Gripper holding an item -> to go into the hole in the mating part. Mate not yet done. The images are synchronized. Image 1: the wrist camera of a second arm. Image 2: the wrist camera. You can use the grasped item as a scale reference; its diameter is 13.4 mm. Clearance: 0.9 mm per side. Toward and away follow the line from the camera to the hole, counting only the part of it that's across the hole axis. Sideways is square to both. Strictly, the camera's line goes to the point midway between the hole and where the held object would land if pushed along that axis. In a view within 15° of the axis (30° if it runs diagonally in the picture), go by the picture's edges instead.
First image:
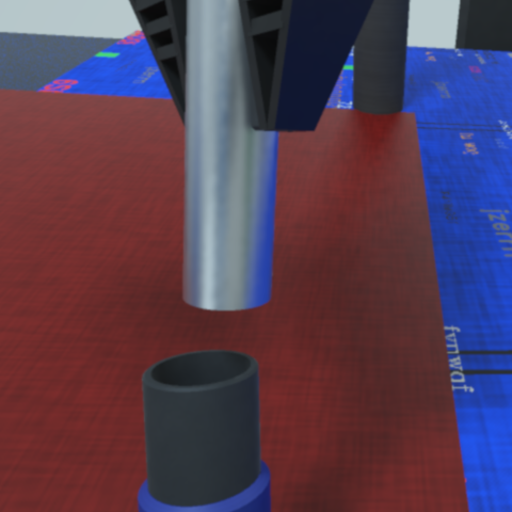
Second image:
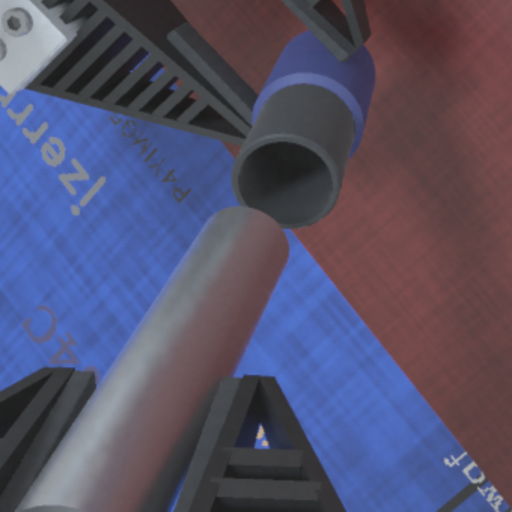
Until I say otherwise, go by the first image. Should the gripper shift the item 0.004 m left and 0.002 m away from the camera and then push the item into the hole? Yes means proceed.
No. Swing the item's rear end 3° left and 5° away from the camera, pivoting on its tip. Then make that move, and guide it straight in.
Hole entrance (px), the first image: [202, 367]
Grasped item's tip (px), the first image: [227, 296]
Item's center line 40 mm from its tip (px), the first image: [235, 34]
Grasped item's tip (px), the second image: [245, 245]
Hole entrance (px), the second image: [285, 183]
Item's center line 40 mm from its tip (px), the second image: [107, 491]
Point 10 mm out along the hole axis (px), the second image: [271, 220]
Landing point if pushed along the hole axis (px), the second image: [264, 199]
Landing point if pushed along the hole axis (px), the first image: [230, 368]
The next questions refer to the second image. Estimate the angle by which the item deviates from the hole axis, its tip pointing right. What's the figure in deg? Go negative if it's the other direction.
5
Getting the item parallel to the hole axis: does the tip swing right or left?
Left
